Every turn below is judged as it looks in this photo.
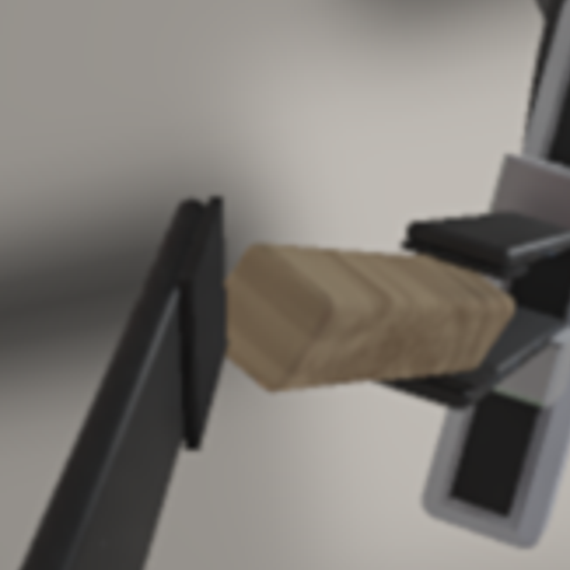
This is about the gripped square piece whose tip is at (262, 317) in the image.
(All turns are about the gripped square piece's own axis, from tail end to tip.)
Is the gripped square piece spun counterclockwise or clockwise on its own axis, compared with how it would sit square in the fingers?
clockwise
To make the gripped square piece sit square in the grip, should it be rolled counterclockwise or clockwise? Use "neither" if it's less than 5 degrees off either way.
counterclockwise
